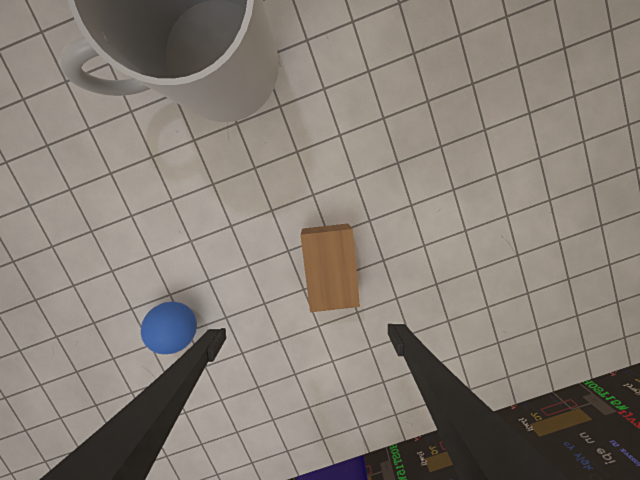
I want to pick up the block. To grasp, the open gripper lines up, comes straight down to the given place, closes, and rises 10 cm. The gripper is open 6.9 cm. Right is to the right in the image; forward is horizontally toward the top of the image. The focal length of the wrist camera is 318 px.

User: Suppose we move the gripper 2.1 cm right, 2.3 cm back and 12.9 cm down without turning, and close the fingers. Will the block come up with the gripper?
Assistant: Yes.

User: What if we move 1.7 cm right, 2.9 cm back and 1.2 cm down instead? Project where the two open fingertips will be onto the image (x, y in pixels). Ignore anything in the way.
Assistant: [272, 376] and [415, 372]

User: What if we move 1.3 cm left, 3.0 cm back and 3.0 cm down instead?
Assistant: [220, 358] and [348, 355]
